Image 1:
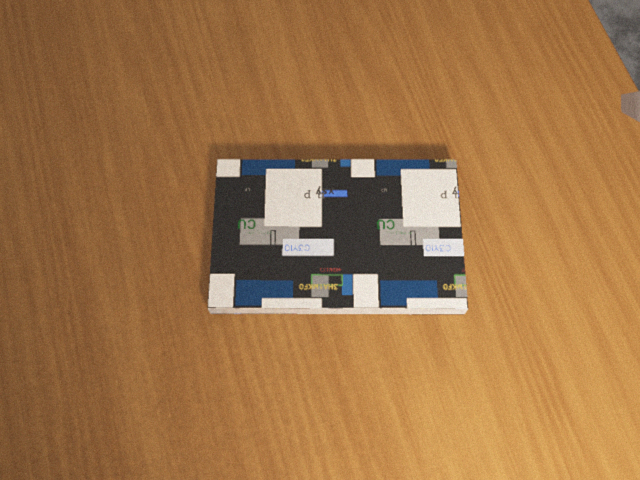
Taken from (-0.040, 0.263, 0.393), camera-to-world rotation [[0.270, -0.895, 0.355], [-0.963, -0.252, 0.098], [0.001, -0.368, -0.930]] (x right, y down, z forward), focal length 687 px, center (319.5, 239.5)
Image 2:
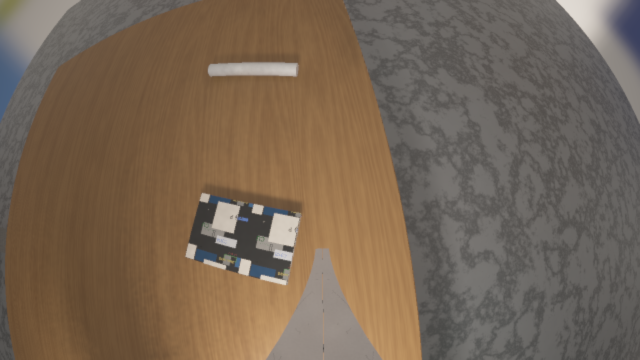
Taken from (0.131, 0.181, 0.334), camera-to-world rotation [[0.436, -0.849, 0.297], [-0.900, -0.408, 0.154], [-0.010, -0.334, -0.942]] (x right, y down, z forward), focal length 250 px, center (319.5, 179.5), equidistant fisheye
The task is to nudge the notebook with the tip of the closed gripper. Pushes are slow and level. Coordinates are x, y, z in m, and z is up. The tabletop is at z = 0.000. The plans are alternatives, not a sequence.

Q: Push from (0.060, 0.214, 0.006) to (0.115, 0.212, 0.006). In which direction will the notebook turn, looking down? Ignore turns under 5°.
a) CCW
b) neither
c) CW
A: a

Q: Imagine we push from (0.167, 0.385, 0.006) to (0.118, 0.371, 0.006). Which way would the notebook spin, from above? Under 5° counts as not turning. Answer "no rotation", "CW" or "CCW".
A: CCW
